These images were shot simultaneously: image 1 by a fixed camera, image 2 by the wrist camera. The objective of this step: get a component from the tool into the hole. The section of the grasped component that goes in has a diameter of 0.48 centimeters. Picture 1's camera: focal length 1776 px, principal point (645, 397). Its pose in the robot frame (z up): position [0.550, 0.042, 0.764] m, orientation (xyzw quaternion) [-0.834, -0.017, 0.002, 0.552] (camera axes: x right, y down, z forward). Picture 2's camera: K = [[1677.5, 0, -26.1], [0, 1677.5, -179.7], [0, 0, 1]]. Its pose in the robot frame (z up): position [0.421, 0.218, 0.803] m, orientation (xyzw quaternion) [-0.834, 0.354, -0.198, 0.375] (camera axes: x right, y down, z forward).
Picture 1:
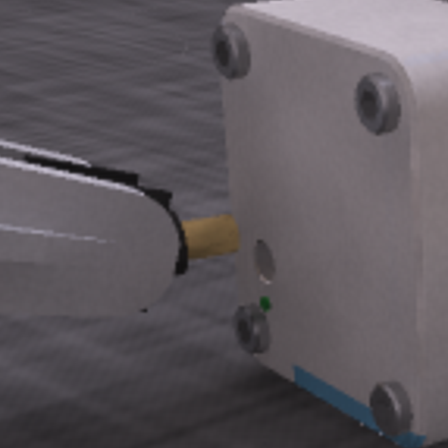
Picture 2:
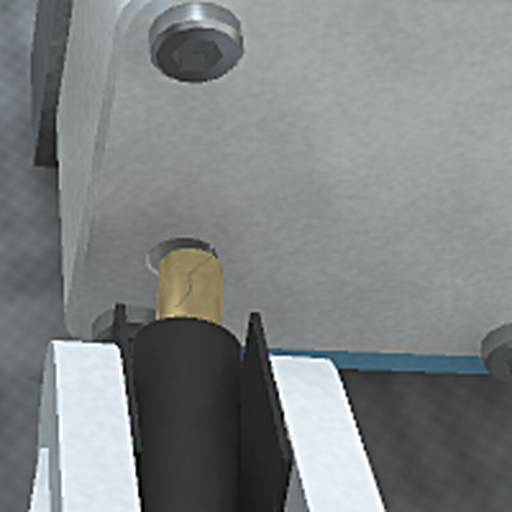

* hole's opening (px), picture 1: (263, 261)
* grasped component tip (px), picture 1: (233, 233)
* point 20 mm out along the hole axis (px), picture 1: (115, 294)
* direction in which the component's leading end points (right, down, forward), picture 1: [0.84, -0.20, 0.50]
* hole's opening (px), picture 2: (181, 259)
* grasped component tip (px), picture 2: (191, 266)
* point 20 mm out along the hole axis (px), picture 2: (207, 498)
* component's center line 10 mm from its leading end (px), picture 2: (185, 383)
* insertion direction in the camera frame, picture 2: [0.00, -0.64, 0.77]
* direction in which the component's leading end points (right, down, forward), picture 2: [0.14, -0.63, 0.76]
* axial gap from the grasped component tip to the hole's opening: 3.8 mm
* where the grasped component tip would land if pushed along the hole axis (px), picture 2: (186, 225)
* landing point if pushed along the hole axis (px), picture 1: (260, 227)

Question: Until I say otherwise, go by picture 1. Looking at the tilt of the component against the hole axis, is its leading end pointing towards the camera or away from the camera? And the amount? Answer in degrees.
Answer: 7° towards

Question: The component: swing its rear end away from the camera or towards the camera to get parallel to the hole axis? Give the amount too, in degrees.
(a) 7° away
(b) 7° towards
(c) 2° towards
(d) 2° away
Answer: b

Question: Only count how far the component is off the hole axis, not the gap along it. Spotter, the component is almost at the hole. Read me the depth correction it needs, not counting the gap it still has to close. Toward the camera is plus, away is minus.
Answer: -1.3 mm

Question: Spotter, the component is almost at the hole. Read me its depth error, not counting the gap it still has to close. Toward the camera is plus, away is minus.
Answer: +1.3 mm

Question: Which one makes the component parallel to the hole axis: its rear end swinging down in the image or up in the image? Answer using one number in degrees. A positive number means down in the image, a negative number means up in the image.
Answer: +2

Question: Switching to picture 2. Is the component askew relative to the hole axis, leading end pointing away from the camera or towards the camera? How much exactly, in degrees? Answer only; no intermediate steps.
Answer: 1° away

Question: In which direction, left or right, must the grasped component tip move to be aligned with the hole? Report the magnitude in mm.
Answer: 0.7 mm left

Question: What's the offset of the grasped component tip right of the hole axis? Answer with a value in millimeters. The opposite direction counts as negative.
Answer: +0.7
